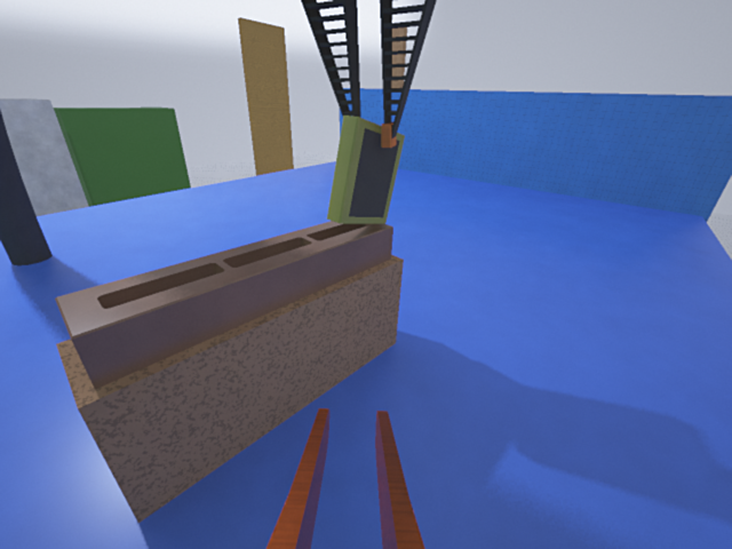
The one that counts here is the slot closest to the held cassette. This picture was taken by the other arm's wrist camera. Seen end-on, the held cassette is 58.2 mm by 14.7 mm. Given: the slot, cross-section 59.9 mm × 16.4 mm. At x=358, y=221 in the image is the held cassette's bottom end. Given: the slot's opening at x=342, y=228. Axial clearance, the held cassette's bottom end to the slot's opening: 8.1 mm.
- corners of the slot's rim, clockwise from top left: x=304, y=235, x=361, y=218, x=375, y=223, x=318, y=241
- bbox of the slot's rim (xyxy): [304, 218, 375, 241]
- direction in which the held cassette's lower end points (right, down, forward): [-0.20, 0.94, 0.29]
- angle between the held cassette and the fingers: 21°
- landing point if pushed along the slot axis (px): x=358, y=231
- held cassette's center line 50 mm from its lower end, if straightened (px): x=359, y=152
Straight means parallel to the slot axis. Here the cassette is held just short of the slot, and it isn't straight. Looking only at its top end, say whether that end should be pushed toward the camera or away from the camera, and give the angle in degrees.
Toward the camera, 10°
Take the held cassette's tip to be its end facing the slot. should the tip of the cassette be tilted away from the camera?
yes
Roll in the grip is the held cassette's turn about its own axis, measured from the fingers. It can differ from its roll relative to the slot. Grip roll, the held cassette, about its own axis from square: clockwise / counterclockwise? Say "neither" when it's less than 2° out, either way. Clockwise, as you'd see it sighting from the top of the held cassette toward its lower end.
clockwise
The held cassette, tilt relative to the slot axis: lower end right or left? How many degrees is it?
left, 10°
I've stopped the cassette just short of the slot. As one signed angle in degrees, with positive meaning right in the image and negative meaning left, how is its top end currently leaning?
10°
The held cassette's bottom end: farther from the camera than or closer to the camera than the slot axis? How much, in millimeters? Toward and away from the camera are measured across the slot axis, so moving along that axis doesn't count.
Hard to tell from this view: probably between 13.0 mm closer and 2.0 mm closer. I'd look again from closer, or from another side.
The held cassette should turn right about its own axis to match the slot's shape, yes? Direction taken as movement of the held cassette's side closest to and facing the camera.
no
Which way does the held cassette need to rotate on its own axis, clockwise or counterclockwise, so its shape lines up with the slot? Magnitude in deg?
clockwise, 5°
